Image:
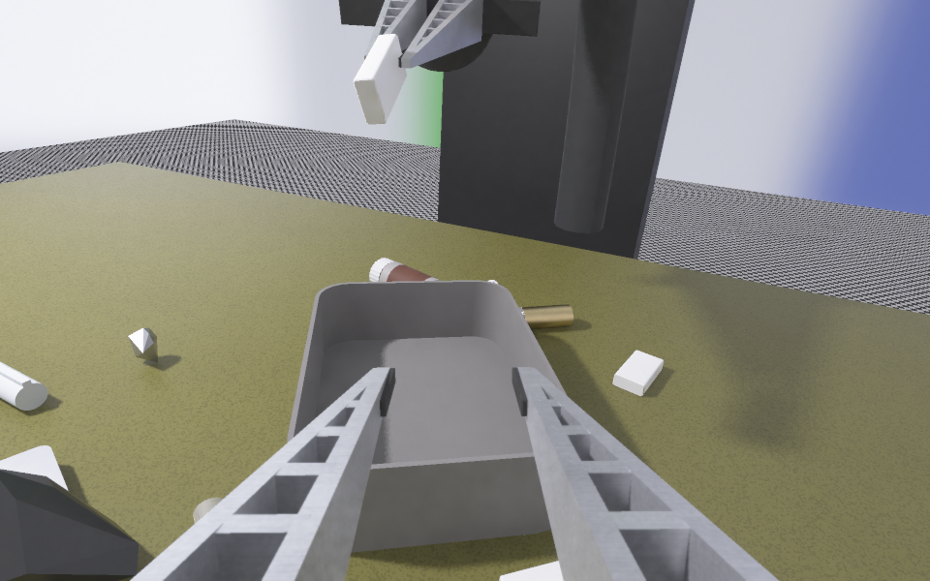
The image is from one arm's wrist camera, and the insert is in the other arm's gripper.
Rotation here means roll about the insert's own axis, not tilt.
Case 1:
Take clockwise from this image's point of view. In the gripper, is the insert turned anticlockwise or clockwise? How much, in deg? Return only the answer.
anticlockwise, 8°
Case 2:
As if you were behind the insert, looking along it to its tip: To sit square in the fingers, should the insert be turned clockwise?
no
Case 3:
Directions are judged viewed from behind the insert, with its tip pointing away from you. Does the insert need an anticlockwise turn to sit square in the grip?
yes
